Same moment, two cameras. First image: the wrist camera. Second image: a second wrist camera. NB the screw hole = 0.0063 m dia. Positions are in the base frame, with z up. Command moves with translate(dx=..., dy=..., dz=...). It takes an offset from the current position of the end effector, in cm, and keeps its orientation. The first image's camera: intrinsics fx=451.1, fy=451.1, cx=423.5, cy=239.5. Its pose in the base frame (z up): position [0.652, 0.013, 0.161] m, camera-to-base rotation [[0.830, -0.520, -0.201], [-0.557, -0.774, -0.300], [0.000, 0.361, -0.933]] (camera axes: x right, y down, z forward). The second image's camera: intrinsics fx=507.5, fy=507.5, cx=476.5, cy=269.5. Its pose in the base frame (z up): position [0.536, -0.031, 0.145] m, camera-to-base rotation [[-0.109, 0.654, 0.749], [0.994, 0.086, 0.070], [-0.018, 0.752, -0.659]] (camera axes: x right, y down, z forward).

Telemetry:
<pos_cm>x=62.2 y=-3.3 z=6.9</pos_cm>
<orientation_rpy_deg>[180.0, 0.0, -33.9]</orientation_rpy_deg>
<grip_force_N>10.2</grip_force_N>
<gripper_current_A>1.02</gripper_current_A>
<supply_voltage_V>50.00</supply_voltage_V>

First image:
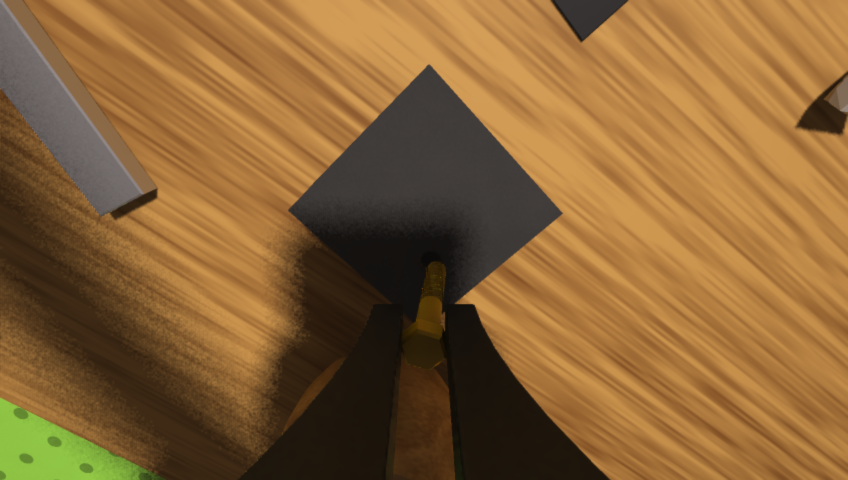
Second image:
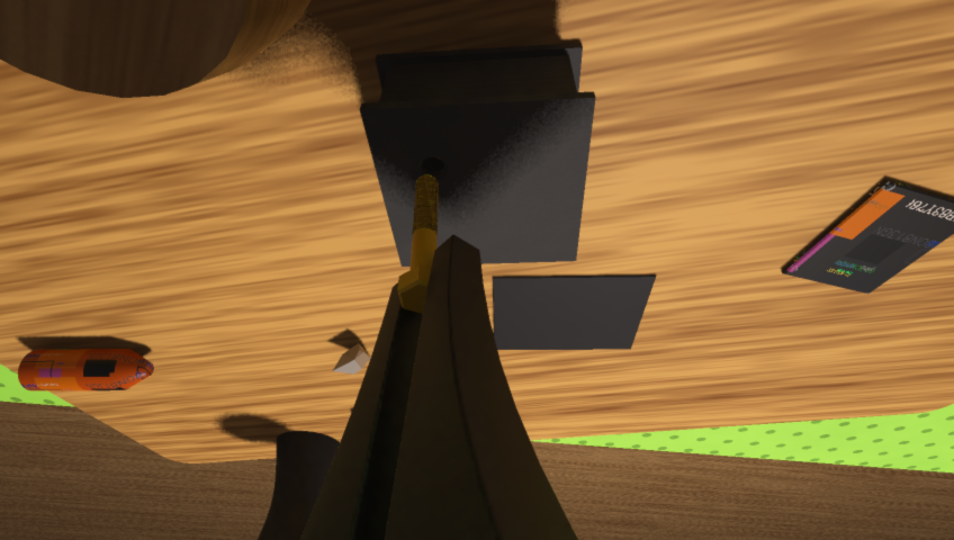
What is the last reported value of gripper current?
1.02 A
